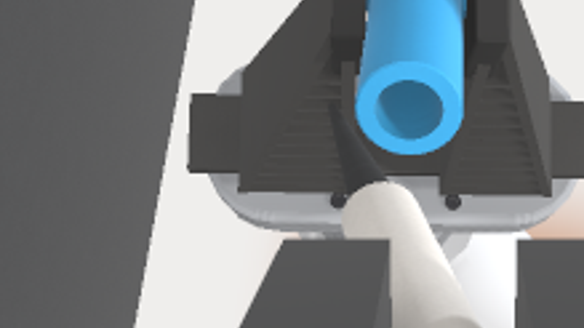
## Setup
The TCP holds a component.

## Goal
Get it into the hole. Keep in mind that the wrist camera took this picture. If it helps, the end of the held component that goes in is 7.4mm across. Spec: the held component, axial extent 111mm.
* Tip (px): (332, 107)
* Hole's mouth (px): (409, 110)
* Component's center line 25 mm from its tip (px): (358, 166)
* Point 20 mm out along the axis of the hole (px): (404, 175)
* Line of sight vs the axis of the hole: 30°
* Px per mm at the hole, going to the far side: 5.1
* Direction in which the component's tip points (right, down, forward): [-0.25, -0.41, 0.88]
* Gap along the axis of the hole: 0 mm
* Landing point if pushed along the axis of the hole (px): (332, 106)
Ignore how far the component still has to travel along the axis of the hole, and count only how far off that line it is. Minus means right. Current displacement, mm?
13 mm
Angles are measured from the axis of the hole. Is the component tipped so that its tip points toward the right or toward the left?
Its tip points toward the left.
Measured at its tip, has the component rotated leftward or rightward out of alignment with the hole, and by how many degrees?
Leftward, 13°
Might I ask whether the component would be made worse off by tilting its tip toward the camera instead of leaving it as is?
No
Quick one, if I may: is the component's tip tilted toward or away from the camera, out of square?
Away
